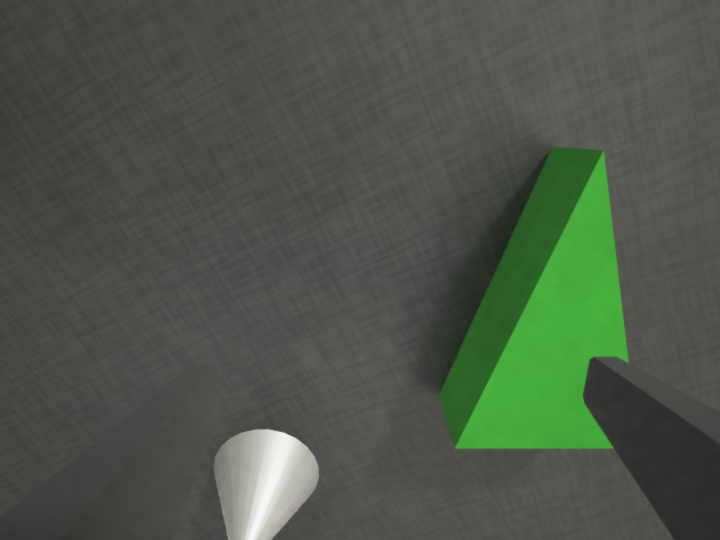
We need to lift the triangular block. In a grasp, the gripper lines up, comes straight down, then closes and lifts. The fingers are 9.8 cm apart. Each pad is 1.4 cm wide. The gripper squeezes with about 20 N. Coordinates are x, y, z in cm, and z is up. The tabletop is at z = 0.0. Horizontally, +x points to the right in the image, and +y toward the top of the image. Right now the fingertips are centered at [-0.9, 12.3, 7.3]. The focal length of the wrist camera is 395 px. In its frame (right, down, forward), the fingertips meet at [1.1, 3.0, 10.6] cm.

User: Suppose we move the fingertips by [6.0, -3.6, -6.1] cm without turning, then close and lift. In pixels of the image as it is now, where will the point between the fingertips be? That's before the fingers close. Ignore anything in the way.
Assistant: [522, 368]

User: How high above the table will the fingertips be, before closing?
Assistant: 1.3 cm

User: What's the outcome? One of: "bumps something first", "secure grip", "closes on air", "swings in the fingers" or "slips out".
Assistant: secure grip
